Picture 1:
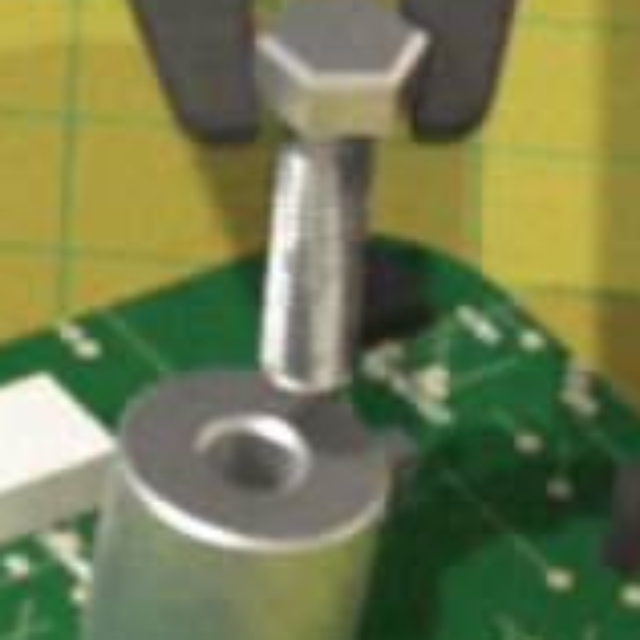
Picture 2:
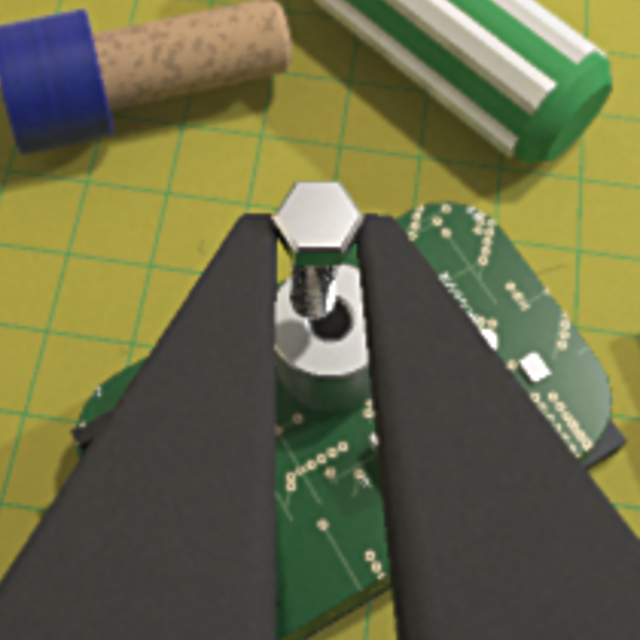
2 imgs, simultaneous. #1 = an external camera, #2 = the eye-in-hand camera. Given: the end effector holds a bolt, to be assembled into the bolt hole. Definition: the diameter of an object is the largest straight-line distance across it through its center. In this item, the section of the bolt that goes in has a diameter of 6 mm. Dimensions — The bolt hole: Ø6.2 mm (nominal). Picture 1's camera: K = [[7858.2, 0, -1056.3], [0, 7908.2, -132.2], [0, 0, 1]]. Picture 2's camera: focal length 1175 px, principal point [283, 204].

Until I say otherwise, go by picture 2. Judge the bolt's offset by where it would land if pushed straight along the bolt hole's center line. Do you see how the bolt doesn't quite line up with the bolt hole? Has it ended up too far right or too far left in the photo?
It's ended up too far left.
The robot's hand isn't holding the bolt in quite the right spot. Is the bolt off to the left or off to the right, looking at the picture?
It's off to the left.
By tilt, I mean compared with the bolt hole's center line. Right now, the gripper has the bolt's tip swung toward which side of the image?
Left
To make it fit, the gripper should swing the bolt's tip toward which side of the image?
Right
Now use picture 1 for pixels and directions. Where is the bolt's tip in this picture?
[306, 364]
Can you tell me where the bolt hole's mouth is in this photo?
[253, 453]
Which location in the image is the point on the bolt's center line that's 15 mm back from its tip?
[326, 182]
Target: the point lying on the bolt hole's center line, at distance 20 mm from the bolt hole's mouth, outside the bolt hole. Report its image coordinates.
[302, 214]
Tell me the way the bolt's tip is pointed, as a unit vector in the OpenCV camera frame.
[0.02, 0.80, 0.60]
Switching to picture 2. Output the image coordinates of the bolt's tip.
[311, 300]
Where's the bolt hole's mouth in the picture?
[329, 318]
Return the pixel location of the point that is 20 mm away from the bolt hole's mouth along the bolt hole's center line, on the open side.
[324, 262]
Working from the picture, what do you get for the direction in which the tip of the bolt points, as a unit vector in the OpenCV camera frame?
[-0.01, 0.44, 0.90]
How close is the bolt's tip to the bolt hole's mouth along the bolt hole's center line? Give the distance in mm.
8 mm
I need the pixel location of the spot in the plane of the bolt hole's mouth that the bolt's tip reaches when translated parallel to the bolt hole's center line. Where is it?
[313, 319]
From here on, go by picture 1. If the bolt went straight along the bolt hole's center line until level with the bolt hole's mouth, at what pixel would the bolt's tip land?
[288, 453]
